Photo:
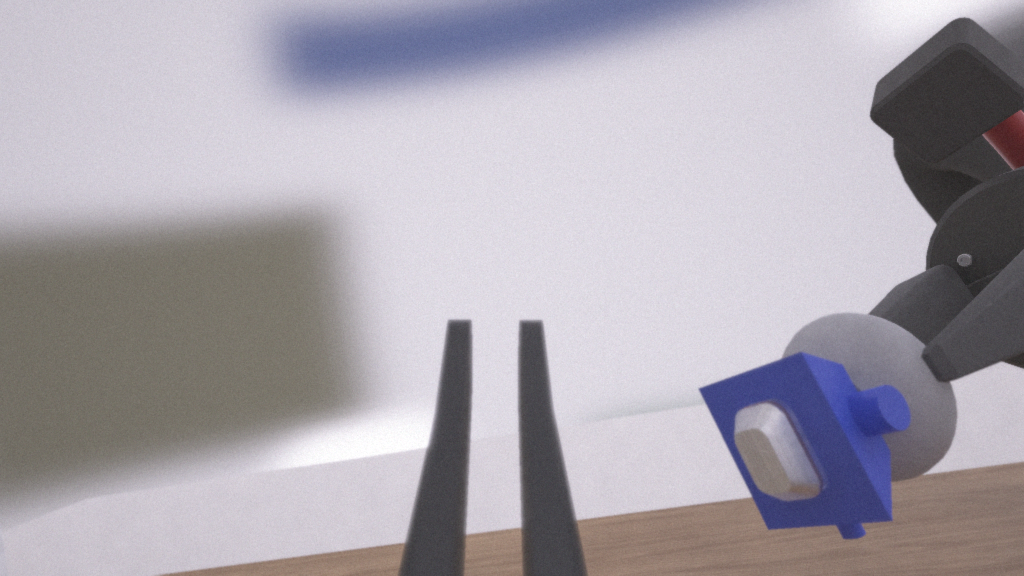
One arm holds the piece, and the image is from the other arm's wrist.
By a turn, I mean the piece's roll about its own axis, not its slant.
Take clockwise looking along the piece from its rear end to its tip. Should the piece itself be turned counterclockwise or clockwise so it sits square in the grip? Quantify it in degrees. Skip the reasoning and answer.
clockwise, 4°

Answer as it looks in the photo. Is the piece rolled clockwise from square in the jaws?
yes
